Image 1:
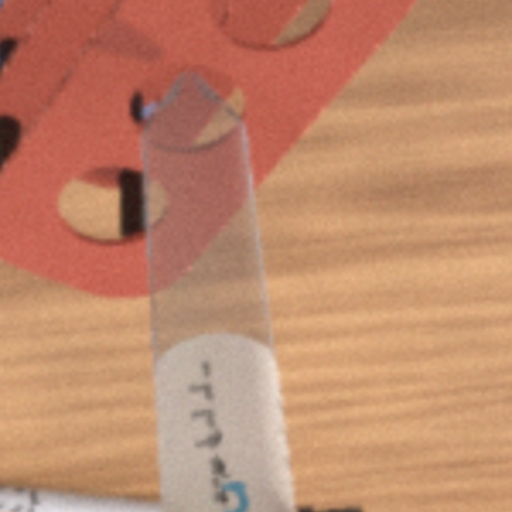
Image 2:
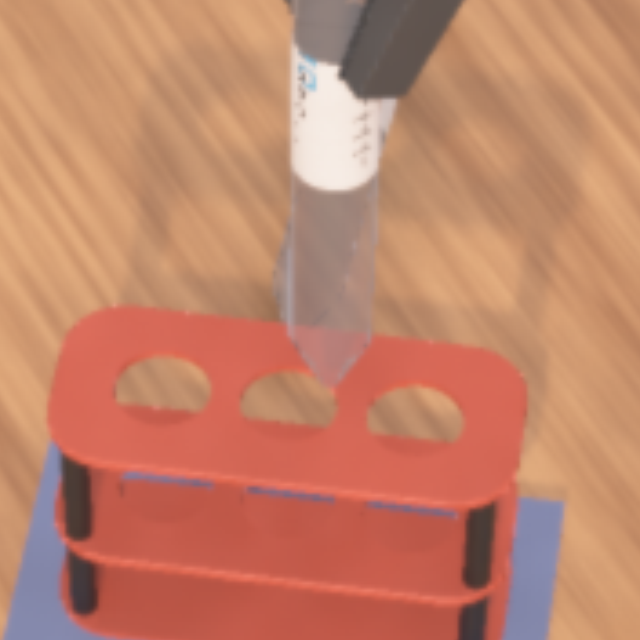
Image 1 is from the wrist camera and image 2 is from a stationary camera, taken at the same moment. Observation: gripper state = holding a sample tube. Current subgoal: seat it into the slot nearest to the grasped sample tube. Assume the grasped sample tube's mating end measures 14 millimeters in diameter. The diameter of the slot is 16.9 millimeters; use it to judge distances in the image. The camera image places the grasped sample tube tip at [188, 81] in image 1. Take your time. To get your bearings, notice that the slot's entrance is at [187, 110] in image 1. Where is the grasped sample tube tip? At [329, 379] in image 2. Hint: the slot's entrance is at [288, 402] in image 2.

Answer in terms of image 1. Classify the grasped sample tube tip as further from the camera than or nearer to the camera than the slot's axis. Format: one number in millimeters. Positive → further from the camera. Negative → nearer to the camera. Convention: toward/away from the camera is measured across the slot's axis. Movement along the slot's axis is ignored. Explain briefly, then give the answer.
Image 1: tip at [188, 81], slot at [187, 110]
Image 2: tip at [329, 379], slot at [288, 402]
Let g be the gap along the axis, d the offset away from image 1's camera, and s the offset to the right in image 1
s ≈ 0.6 mm
In image 1 it looks -4.1 mm out along the axis: 0.64 g + 0.77 d = -4.1
In image 2 it looks 4.0 mm out along the axis: 0.65 g - 0.35 d - 0.68 s = 4.0
Solving: g = 2.7 mm, d = -7.6 mm
=> -7.6
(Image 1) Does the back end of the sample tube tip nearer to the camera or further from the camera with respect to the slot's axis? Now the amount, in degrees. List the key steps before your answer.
Tip at [188, 81]
50 mm back along its center line: [213, 350]
If it were straight, that would be at [213, 350]
The difference has a component of 0.0 px further from the camera
At about 5.65 px/mm, that's 0.0 / 5.65 = 0.0 mm
Its back end leans asin(0.0 / 50) = 0° that way
=> 0°
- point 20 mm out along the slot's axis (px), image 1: [195, 204]
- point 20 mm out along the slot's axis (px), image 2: [289, 324]
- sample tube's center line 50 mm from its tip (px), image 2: [334, 173]
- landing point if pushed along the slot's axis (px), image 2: [329, 390]
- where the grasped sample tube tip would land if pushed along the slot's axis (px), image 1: [187, 69]
